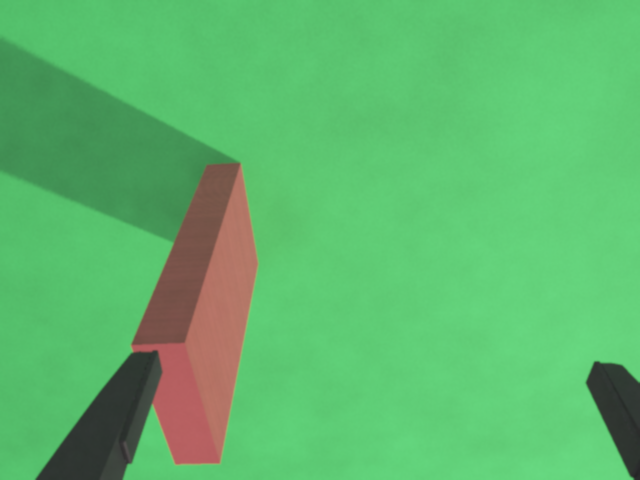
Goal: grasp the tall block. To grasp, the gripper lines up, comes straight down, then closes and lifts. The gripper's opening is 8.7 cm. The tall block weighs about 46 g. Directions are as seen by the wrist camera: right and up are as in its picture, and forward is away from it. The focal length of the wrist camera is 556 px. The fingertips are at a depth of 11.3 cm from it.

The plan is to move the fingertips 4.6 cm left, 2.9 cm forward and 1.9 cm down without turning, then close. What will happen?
It's held firmly, and lifts cleanly.
